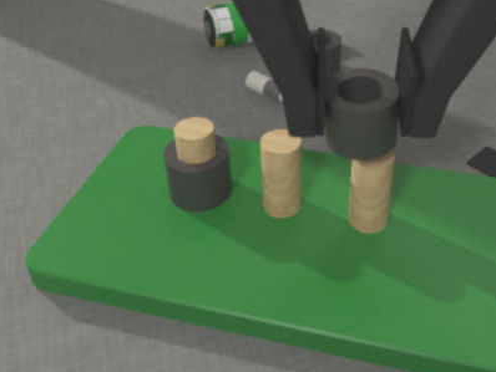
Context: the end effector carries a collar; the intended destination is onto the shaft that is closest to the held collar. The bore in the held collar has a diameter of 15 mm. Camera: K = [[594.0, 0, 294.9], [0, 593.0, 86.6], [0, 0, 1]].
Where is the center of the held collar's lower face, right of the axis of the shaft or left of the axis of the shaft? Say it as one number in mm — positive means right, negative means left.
-4.7
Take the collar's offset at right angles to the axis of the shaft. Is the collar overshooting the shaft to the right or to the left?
left
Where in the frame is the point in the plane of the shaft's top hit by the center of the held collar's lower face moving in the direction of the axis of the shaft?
(359, 152)
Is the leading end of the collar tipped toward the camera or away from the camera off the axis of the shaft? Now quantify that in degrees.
4° away
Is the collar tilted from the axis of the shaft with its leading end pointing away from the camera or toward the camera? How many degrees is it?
4° away
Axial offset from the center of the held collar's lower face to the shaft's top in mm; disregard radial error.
7.0 mm
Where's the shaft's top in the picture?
(373, 154)
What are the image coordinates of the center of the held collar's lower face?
(360, 136)
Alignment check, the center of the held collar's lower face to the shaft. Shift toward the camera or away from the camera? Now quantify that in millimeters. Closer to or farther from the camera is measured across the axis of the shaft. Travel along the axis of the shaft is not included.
0.7 mm toward
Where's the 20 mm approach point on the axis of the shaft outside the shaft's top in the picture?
(377, 106)
